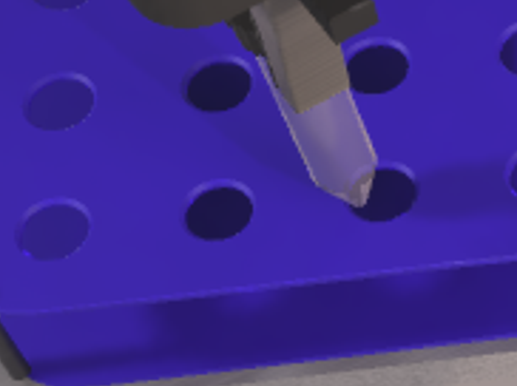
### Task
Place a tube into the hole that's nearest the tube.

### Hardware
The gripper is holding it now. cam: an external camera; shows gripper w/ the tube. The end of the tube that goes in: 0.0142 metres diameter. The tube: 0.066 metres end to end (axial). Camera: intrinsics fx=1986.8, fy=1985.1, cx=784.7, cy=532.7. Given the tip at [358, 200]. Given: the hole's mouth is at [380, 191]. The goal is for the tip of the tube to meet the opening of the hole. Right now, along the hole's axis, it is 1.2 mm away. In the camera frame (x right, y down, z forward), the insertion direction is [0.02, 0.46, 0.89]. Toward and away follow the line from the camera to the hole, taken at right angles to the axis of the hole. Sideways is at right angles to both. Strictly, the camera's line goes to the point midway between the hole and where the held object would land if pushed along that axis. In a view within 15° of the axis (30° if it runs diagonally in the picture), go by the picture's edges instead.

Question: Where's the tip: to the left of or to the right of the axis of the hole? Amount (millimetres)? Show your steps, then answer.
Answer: Tip at [358, 200], hole at [380, 191]
Gap along the axis ≈ 1.2 mm
Pushed straight in, it lands at [359, 203]
Its miss has a component of 23.7 px to the left
Scale that way ≈ 4.63 px/mm
Offset = 23.7 / 4.63 = 5.1 mm
Answer: 5.1 mm left
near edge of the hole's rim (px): [389, 217]
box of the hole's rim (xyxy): [347, 164, 414, 219]
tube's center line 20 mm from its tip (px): [334, 144]
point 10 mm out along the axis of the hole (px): [371, 163]
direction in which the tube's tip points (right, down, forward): [0.06, 0.43, 0.90]
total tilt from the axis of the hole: 3°
